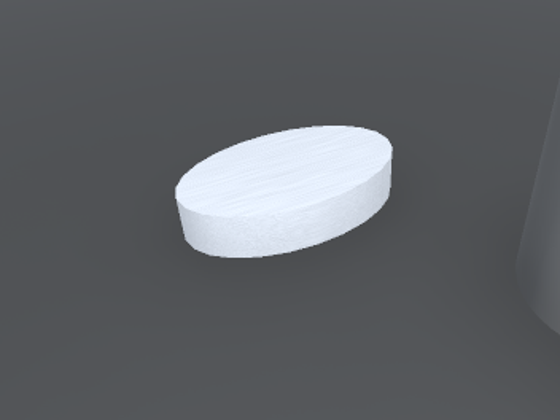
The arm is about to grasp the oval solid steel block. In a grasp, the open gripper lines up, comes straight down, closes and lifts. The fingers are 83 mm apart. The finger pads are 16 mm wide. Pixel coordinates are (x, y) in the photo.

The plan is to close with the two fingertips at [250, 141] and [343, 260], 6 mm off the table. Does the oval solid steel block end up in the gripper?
Yes.
